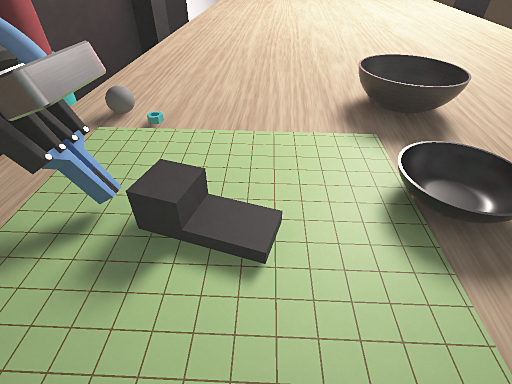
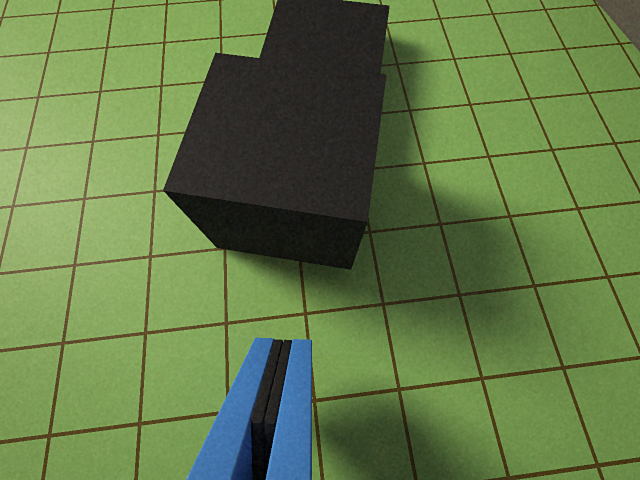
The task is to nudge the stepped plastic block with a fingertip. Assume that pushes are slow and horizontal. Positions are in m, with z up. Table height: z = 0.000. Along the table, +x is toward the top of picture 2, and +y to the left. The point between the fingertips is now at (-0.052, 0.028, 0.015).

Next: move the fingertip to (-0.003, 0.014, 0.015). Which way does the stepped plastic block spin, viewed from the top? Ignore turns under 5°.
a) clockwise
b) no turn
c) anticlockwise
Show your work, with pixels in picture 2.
The push goes from (283, 372) to (332, 209).
In picture 2, it goes mostly up.
The center of mass is at (302, 132).
The push's line passes right of the center of mass.
Pushing up, right of the center of mass, turns it counterclockwise.
Answer: c

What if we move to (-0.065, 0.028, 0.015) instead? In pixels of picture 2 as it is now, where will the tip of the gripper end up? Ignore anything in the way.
(281, 425)

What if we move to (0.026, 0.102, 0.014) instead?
(85, 136)

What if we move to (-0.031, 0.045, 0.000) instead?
(241, 302)
